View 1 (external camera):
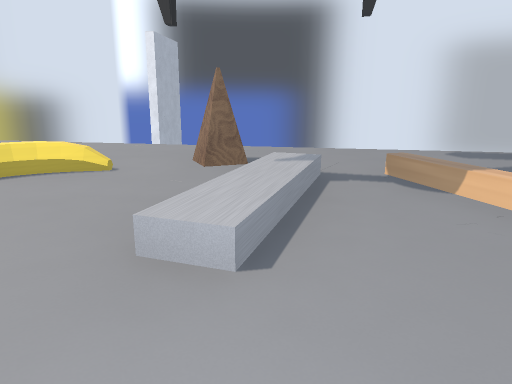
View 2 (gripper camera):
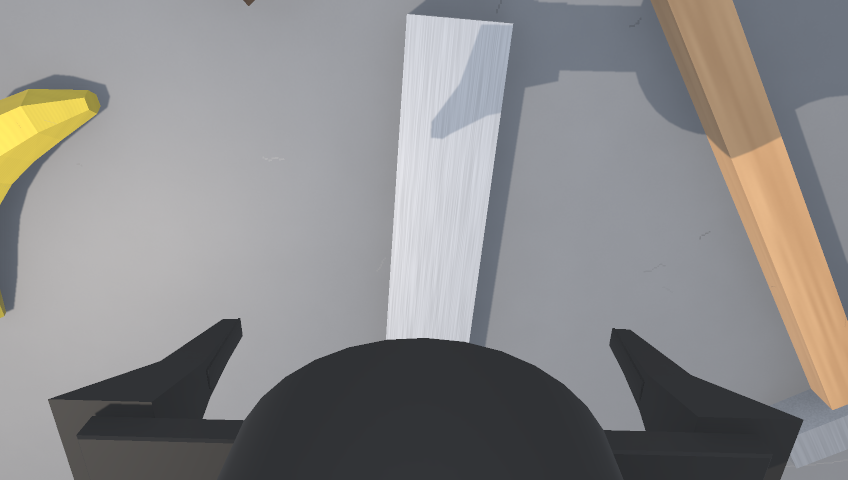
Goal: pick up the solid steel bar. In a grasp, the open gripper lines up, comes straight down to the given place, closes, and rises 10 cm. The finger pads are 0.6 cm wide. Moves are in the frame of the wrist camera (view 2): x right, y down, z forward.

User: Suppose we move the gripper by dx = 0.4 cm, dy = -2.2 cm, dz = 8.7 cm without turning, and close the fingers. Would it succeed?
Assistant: Yes
